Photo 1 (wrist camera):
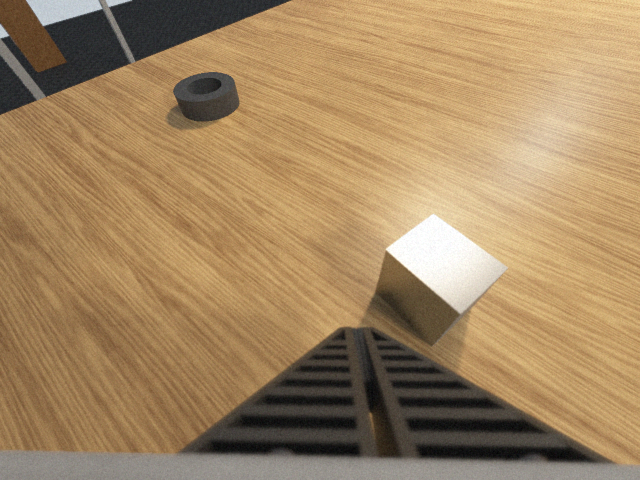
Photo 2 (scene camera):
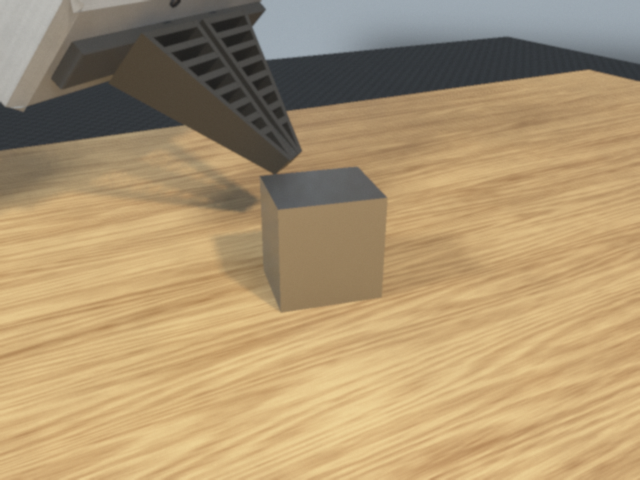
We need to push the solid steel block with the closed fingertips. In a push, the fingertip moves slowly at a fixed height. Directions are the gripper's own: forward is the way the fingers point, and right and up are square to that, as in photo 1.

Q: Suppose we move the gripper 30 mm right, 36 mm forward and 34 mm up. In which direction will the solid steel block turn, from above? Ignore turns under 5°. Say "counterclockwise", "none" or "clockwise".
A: clockwise

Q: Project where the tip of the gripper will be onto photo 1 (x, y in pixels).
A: (412, 238)

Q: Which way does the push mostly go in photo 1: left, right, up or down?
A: up

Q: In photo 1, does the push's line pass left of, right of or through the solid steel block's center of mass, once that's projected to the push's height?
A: Left of it
